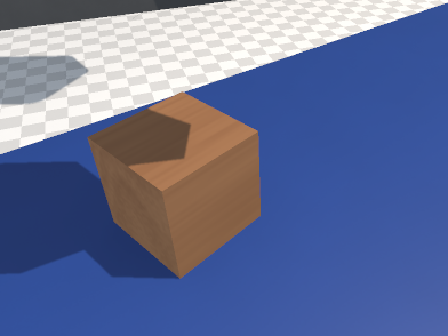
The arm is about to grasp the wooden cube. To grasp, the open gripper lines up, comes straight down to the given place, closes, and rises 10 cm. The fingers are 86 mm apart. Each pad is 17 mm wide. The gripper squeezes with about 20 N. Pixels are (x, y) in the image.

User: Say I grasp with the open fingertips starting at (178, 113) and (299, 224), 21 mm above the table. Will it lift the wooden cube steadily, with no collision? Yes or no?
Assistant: Yes
